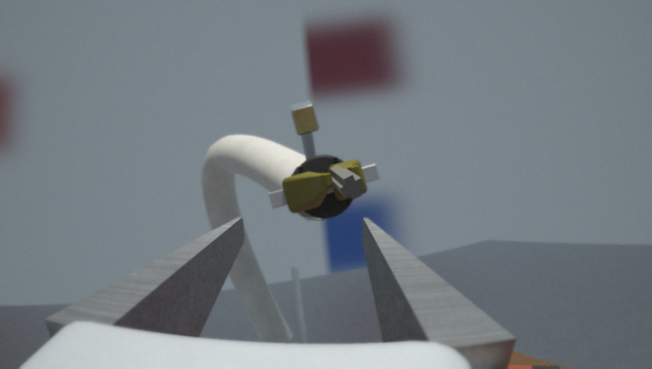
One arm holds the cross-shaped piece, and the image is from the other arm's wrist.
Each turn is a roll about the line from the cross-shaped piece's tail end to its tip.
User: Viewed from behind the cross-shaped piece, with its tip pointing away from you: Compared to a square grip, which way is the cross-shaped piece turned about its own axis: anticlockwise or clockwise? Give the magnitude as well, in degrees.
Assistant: clockwise, 11.3°

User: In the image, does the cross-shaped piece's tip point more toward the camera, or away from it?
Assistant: toward
